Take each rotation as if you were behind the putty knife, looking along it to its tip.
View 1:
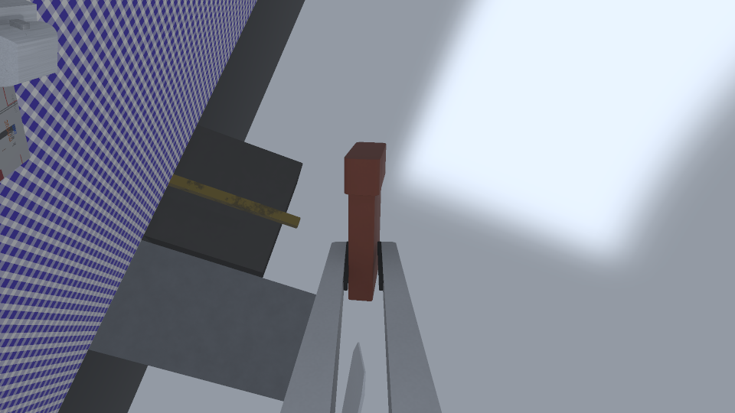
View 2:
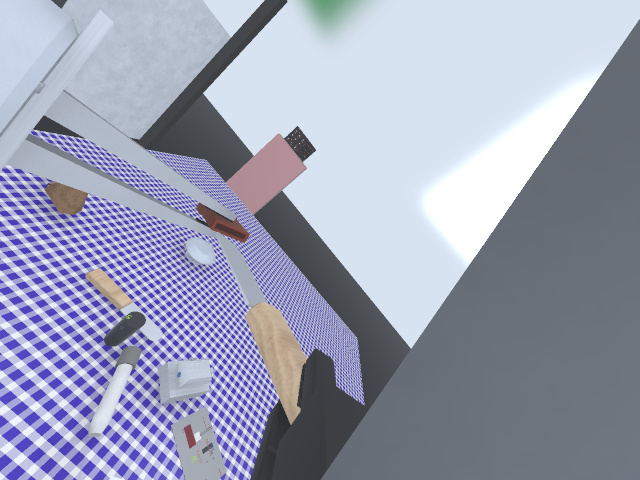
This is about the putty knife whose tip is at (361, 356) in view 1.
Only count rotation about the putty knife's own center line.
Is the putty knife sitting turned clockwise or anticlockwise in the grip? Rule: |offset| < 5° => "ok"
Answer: clockwise
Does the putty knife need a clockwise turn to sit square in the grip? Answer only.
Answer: no
